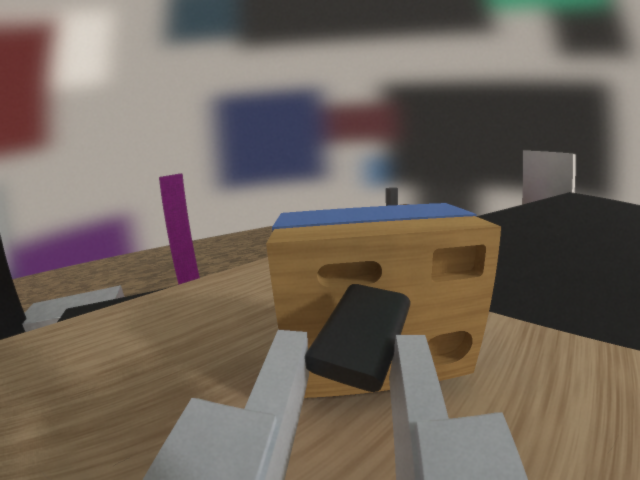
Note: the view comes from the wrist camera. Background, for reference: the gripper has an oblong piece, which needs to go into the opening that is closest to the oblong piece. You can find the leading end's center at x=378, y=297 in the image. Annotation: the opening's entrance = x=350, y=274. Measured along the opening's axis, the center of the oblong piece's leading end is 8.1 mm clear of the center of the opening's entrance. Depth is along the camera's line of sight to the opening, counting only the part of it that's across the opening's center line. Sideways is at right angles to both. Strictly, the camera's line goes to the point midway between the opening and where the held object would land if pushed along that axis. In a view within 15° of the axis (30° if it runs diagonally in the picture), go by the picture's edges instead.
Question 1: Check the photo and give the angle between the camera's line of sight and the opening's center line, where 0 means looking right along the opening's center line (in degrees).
24
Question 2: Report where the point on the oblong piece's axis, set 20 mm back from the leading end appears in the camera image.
x=358, y=338
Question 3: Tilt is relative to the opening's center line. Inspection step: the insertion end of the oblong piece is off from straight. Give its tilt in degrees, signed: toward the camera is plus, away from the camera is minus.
3°
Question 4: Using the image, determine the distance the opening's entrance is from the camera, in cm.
10.2 cm
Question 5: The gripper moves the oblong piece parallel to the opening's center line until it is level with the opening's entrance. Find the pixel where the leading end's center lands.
x=373, y=287
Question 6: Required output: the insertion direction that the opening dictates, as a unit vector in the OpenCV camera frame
[-0.02, -0.27, 0.96]
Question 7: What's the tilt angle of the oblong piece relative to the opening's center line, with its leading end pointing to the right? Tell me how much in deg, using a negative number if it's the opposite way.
+30
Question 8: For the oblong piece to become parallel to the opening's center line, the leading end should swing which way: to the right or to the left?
left
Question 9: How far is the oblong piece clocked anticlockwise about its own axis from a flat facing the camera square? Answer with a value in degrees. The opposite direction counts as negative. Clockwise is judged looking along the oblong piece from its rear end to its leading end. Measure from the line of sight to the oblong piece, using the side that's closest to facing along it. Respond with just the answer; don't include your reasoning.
+16
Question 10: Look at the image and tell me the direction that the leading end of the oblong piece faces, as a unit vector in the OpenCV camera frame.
[0.43, -0.46, 0.78]
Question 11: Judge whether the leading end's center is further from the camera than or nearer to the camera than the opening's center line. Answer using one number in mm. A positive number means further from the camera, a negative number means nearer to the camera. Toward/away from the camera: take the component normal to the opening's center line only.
+9
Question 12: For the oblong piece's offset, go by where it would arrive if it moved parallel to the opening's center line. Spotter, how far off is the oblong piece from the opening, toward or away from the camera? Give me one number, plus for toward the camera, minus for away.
-9 mm
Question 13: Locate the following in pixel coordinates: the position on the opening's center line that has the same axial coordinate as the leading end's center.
x=352, y=283
